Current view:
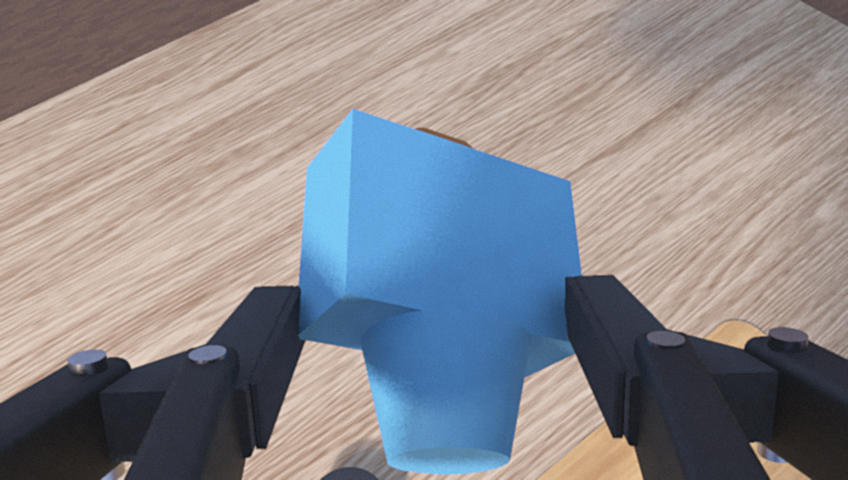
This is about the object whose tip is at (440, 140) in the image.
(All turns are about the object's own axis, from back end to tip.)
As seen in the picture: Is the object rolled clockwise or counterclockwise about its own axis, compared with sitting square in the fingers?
Clockwise
